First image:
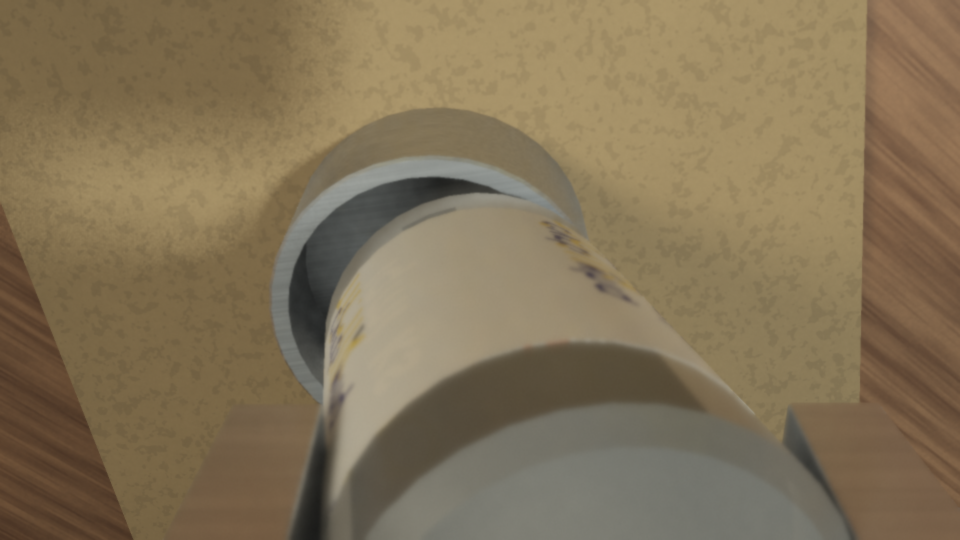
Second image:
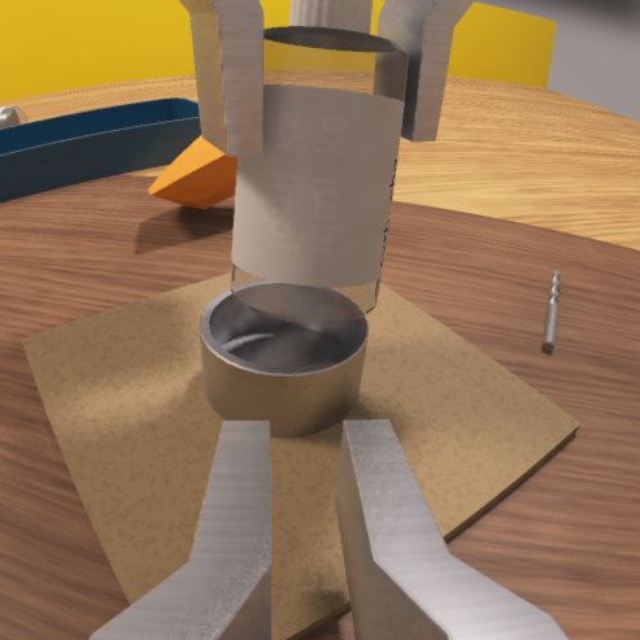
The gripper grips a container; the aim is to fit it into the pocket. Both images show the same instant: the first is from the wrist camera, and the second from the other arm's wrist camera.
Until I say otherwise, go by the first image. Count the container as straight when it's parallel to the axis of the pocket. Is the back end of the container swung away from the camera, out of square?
No
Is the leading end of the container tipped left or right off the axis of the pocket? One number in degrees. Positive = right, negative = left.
-8
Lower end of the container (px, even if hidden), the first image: [473, 333]
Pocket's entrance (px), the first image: [434, 313]
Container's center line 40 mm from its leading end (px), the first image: [534, 489]
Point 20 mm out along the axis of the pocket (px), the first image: [427, 397]
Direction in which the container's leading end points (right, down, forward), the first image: [-0.14, -0.29, 0.95]
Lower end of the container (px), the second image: [303, 298]
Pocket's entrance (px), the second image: [284, 320]
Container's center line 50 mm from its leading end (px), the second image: [323, 101]
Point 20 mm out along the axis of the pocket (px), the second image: [286, 250]
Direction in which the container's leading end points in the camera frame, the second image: [-0.08, 0.90, 0.43]
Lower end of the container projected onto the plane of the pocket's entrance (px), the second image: [302, 316]
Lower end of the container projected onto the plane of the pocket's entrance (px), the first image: [474, 314]
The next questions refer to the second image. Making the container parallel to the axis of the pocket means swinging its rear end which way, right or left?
Left
